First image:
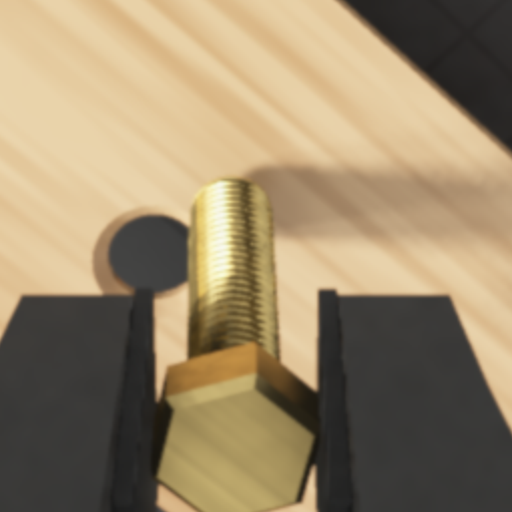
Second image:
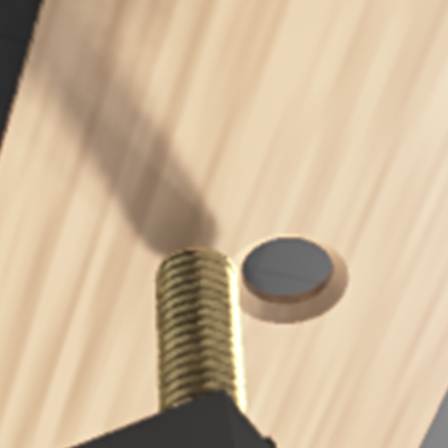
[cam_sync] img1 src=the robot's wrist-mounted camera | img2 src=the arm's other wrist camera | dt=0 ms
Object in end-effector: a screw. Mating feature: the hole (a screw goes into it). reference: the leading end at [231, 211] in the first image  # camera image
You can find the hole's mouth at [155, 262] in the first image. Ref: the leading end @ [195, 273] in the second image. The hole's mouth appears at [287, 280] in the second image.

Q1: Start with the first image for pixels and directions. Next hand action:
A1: Shift the screw 6 mm left and 5 mm away from the camera. Then slide it straight in.
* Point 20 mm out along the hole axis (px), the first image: [156, 401]
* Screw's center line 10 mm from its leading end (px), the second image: [199, 376]
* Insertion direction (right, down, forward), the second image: [-0.08, -0.57, 0.82]
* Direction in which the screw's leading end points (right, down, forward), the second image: [-0.11, -0.59, 0.80]
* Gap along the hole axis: 2 mm
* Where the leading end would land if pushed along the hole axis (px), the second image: [195, 256]
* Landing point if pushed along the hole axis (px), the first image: [230, 200]
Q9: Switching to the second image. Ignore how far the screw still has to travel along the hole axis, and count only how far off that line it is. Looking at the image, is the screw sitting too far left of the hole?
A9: Yes
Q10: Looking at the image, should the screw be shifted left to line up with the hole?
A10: No
